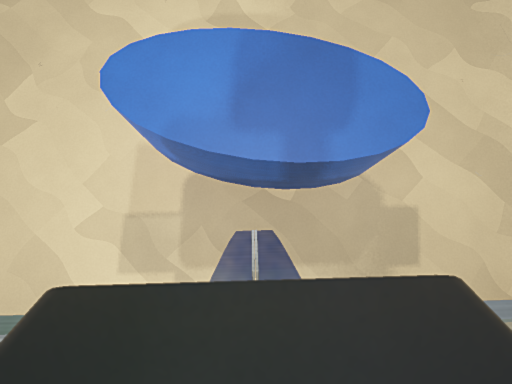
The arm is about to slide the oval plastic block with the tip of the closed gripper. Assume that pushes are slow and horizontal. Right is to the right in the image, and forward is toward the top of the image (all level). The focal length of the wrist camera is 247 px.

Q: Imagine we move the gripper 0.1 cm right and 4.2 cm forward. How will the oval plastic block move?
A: It slides along with almost no turn.

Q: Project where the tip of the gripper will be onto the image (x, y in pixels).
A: (257, 144)

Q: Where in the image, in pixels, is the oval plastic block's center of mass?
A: (260, 118)
